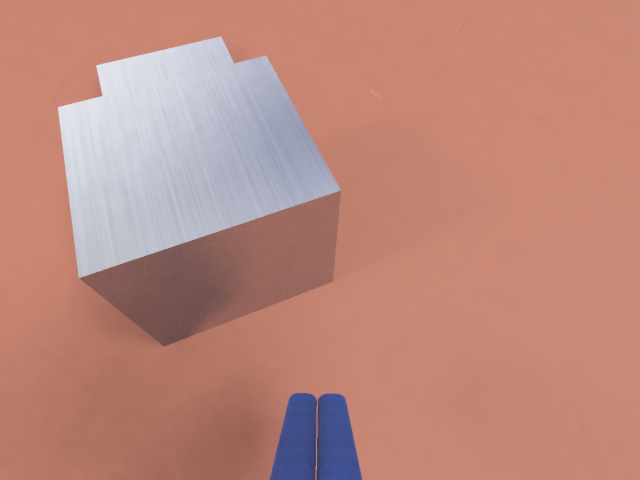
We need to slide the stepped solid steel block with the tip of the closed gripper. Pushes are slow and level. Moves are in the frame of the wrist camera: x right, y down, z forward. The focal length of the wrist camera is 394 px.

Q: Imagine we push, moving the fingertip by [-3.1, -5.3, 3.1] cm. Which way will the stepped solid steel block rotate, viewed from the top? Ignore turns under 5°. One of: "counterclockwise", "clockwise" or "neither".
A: neither

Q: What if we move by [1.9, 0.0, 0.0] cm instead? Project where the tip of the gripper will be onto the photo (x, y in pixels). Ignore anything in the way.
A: [412, 422]

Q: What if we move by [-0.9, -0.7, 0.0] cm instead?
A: [272, 384]

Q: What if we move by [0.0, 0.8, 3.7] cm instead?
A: [317, 388]
